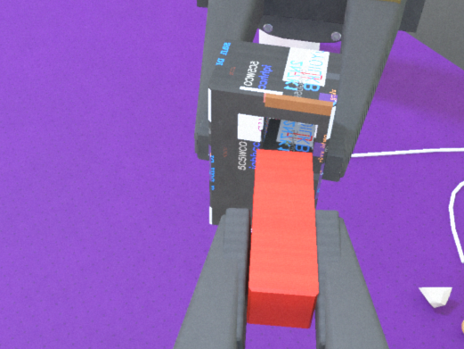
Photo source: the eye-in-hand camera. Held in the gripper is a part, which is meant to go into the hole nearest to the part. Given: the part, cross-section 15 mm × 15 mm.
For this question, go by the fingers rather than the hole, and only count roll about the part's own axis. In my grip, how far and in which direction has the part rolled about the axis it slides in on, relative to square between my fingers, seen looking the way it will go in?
4° clockwise
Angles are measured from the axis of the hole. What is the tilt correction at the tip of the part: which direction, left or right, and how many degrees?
Right, 8°
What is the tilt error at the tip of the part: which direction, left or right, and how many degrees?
Left, 8°
